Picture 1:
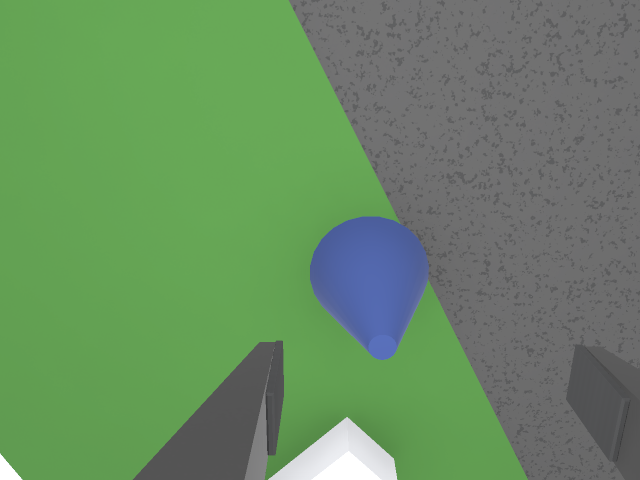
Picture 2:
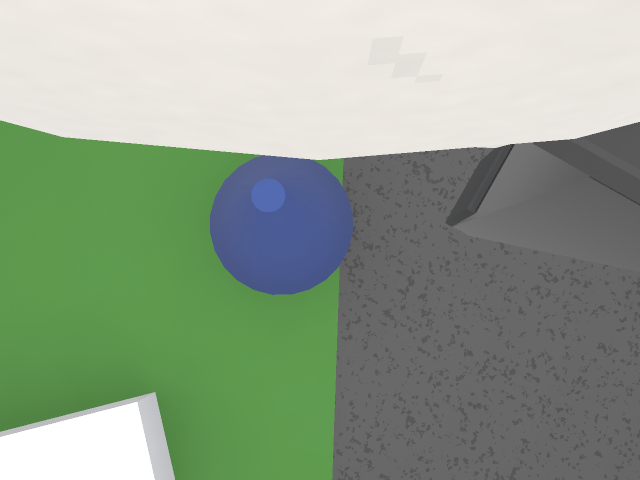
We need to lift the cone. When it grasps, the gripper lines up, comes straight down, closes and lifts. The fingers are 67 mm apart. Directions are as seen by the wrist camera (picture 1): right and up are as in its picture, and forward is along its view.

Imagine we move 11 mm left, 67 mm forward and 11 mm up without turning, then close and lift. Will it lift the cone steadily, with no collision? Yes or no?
Yes
